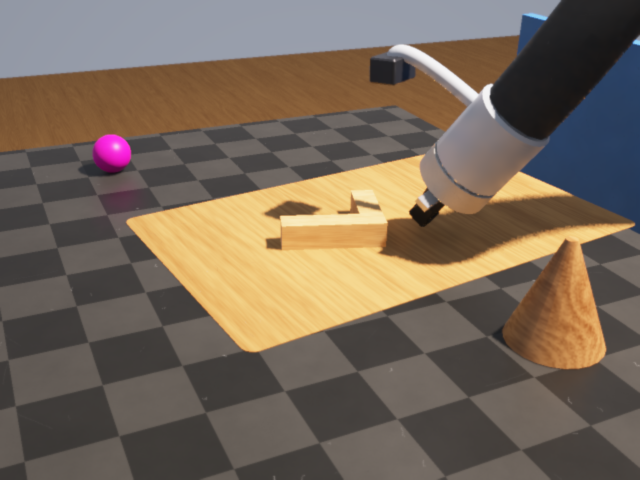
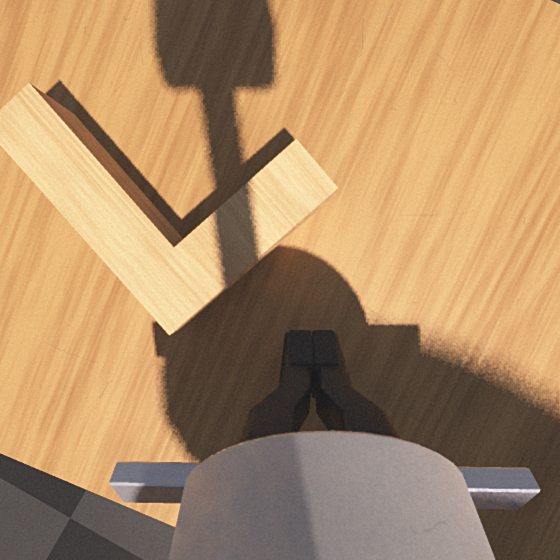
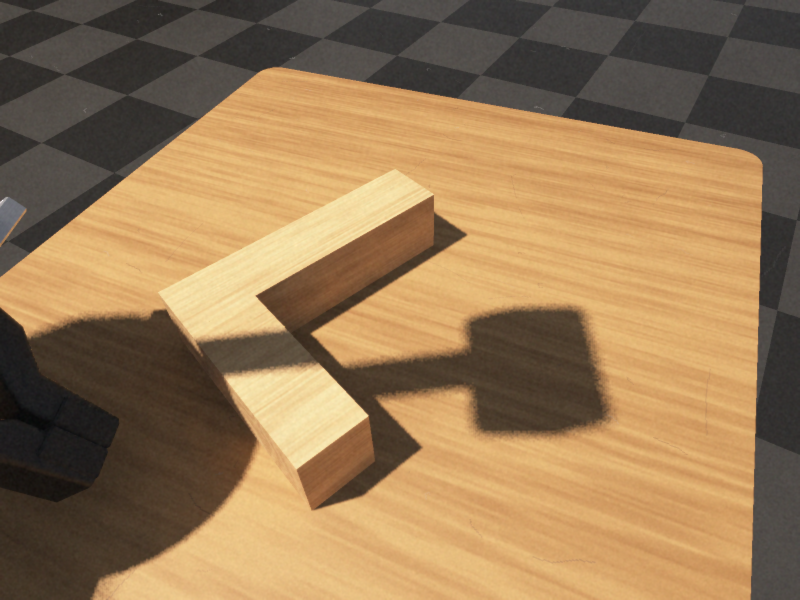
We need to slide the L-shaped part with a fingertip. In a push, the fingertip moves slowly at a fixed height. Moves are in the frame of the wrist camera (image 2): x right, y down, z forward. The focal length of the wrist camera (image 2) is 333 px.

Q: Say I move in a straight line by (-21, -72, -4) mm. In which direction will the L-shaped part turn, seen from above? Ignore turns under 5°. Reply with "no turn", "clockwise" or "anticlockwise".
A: anticlockwise

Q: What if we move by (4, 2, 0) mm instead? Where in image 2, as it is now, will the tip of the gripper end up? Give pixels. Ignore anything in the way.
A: (319, 353)

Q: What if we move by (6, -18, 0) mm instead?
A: (326, 301)

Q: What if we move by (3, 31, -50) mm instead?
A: (339, 520)

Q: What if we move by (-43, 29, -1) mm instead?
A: (198, 423)
